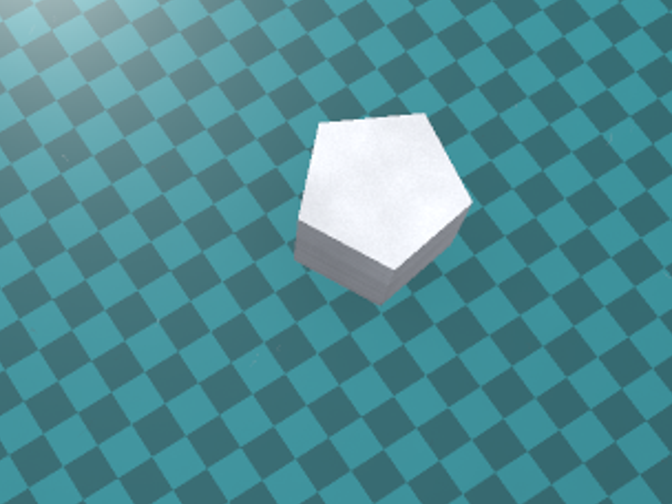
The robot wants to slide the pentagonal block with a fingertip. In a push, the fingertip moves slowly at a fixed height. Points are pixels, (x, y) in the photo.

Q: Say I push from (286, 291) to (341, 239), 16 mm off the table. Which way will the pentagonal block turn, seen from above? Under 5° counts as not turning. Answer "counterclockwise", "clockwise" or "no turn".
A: no turn
